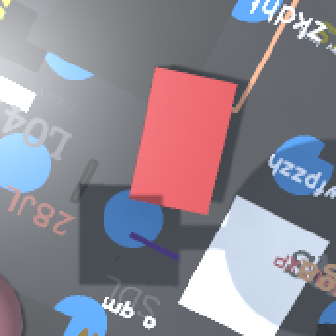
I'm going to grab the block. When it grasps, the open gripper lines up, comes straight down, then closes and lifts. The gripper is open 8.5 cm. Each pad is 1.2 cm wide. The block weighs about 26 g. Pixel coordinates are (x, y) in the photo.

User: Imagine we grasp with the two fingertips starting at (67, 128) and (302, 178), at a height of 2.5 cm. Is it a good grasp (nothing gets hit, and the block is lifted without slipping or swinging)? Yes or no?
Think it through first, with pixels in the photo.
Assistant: Way in: clear.
Between the pads: nothing. They close 0.5 cm short of it.
Answer: No
